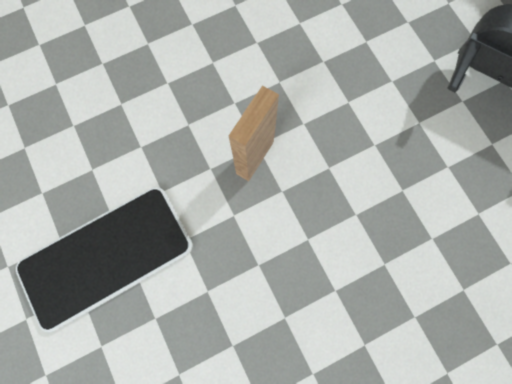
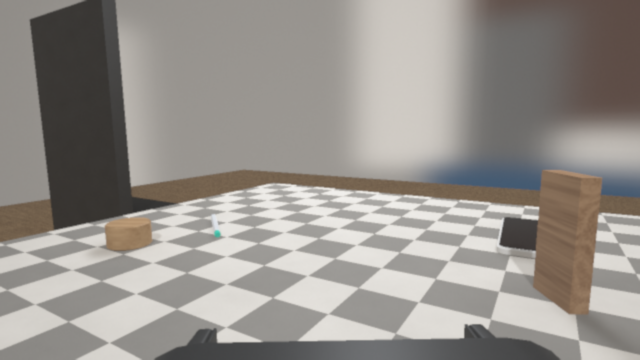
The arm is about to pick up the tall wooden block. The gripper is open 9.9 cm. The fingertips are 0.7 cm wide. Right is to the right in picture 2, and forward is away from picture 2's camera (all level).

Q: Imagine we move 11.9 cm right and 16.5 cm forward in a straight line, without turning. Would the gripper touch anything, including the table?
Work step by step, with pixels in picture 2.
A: Path of the gripper's tip: [341, 333] to [472, 223]
Height above the table: 4.8 cm to 4.8 cm
After 17.3 cm, a finger hits the tall wooden block at [576, 238].
Answer: Yes
